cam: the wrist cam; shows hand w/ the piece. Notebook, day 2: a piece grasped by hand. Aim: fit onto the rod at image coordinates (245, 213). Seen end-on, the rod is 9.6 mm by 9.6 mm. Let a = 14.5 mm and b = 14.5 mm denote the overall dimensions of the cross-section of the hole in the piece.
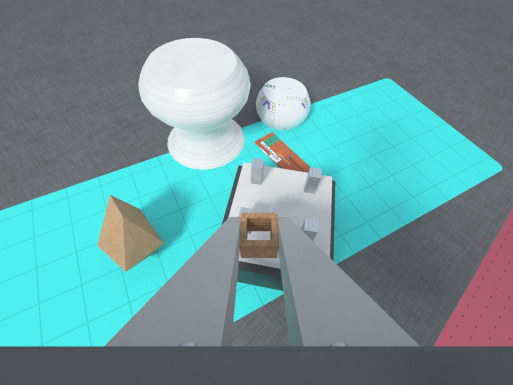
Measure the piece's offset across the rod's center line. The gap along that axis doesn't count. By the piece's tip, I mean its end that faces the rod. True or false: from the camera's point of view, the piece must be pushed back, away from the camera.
True
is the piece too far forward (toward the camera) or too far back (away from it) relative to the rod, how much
too far forward, 28 mm
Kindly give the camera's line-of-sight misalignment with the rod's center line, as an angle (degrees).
28
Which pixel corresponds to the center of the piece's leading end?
(258, 241)
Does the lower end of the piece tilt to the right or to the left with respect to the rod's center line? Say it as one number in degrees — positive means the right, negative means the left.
+2
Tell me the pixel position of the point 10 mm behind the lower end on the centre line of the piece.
(259, 233)
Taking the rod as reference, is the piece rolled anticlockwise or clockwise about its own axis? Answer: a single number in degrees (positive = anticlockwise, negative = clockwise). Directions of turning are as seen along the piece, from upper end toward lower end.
+10
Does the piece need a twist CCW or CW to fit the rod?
It needs a 10° twist CW.
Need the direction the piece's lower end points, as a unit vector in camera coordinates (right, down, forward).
[0.00, 0.61, 0.79]
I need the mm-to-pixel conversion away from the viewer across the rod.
1.2
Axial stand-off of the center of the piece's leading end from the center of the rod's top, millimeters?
16 mm
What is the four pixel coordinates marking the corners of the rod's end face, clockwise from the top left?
(240, 206), (253, 209), (251, 220), (238, 218)
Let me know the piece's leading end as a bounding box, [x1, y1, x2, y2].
[240, 226, 277, 258]
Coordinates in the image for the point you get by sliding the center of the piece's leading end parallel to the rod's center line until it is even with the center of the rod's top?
(258, 250)
